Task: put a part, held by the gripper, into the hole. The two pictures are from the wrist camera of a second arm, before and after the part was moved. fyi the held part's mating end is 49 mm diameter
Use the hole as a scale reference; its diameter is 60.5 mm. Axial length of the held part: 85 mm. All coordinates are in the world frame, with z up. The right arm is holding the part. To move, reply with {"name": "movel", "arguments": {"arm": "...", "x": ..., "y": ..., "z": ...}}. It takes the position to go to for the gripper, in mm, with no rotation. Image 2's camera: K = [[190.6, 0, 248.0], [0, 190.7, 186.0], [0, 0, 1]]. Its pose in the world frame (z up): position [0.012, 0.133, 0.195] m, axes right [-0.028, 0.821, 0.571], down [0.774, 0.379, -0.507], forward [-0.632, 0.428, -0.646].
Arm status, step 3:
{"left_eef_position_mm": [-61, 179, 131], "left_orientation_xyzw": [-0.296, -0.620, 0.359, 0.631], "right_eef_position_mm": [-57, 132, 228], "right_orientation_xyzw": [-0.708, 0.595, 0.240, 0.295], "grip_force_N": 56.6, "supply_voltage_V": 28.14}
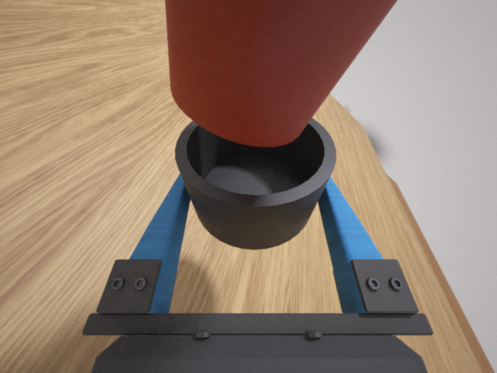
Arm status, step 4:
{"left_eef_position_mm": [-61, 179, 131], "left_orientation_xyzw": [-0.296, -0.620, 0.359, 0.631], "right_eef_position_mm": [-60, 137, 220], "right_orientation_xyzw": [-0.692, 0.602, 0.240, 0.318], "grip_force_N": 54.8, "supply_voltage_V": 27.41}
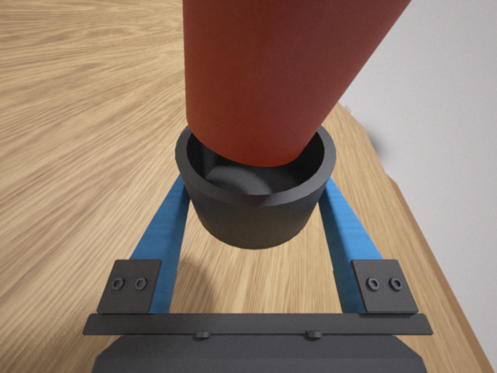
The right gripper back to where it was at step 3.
{"name": "movel", "arguments": {"arm": "right", "x": -57, "y": 132, "z": 228}}
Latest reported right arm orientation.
[-0.692, 0.602, 0.240, 0.318]
